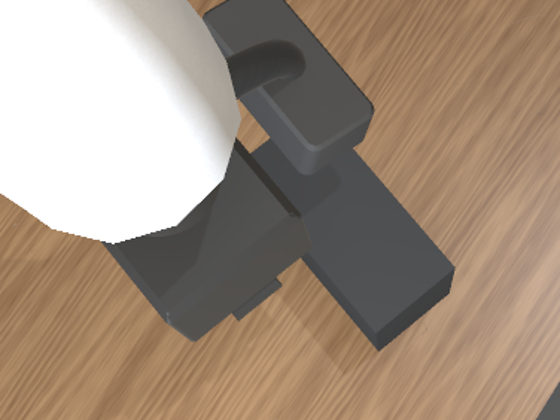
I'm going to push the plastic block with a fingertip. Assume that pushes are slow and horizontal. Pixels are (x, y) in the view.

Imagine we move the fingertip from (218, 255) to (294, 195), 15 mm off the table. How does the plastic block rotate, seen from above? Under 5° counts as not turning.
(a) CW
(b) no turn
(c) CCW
a
